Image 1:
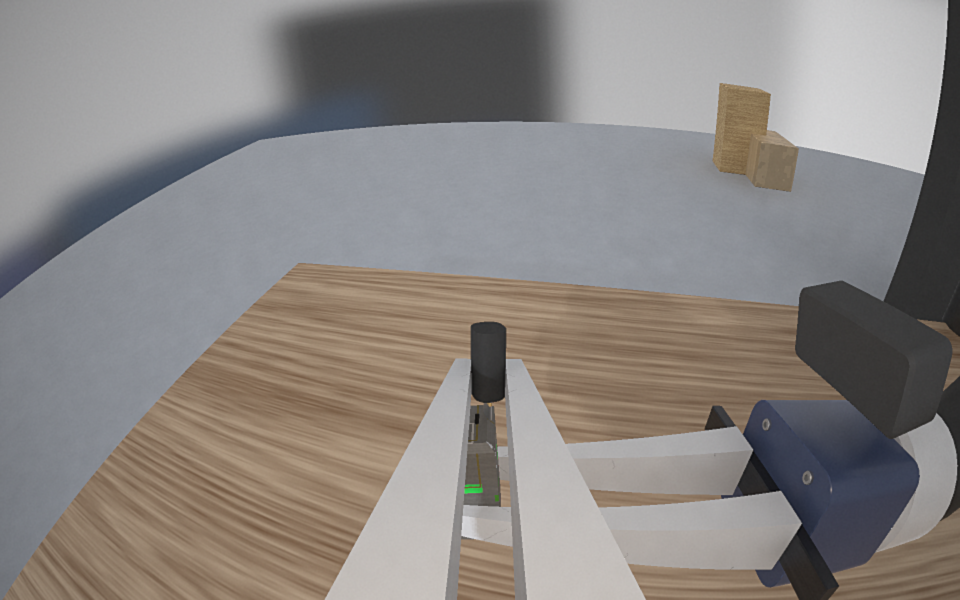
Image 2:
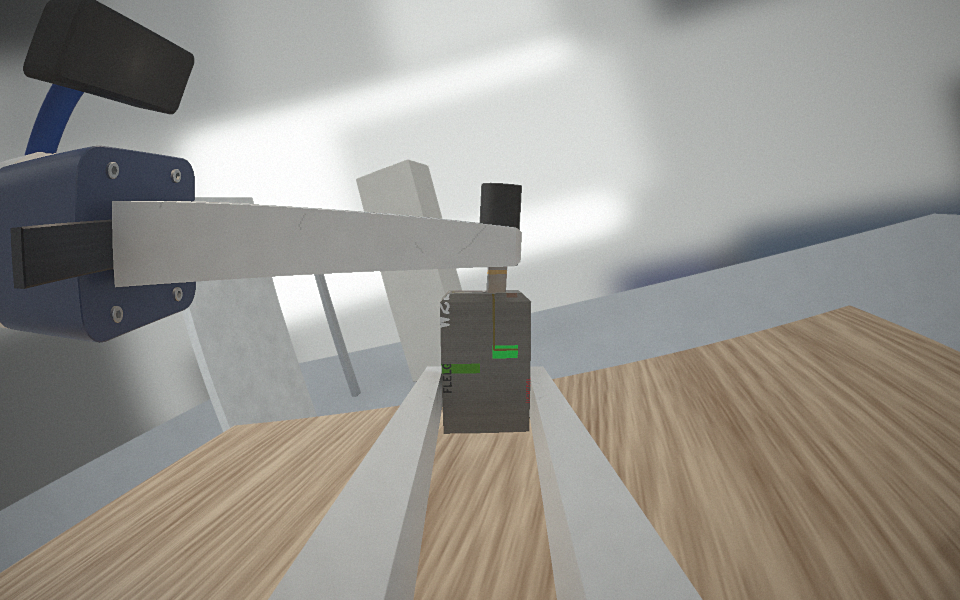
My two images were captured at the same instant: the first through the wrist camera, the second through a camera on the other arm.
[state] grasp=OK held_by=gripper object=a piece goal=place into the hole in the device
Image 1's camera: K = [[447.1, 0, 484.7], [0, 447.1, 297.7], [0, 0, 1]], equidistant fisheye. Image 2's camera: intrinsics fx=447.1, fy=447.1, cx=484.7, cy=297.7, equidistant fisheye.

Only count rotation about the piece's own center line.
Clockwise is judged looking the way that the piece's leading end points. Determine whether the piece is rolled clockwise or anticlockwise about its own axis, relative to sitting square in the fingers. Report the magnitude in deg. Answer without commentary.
19.1° anticlockwise
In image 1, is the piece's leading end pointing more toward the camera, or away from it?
away
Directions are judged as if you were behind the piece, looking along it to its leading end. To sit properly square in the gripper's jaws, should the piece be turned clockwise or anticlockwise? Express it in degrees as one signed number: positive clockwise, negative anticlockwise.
+19.1
